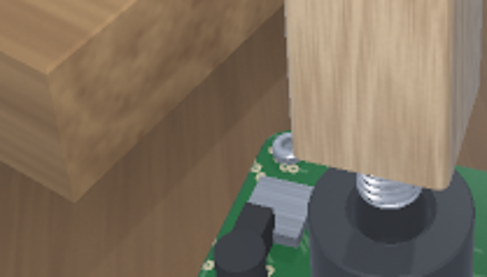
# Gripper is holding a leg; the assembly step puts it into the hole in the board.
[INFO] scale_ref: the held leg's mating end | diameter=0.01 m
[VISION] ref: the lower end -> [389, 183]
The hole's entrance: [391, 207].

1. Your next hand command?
It's lined up and straight, so guide it straight in.
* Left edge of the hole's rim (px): [352, 207]
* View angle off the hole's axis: 40 degrees
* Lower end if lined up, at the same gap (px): [390, 183]
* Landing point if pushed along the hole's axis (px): [390, 207]
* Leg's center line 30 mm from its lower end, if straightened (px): [388, 28]
